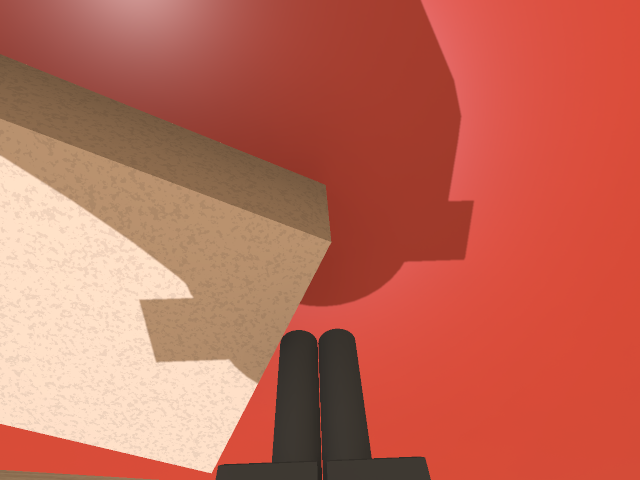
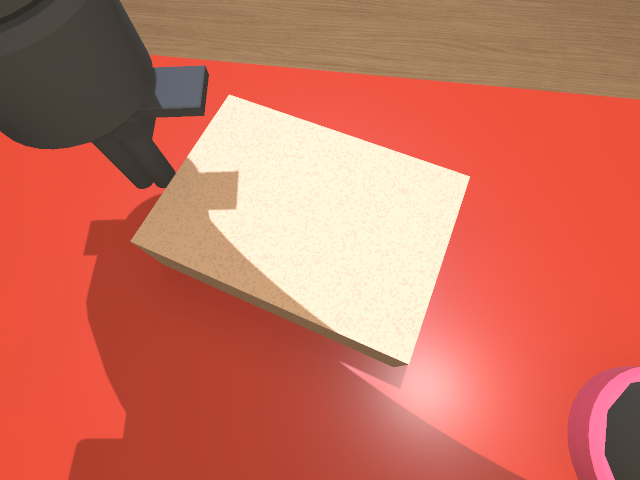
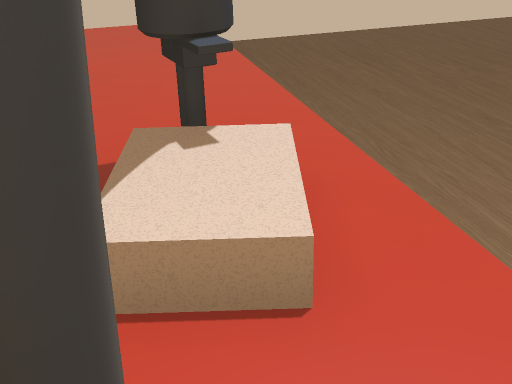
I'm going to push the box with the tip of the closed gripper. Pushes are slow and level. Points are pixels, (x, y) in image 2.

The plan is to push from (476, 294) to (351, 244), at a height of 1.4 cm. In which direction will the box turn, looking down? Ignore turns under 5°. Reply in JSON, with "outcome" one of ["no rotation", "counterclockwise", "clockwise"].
{"outcome": "no rotation"}
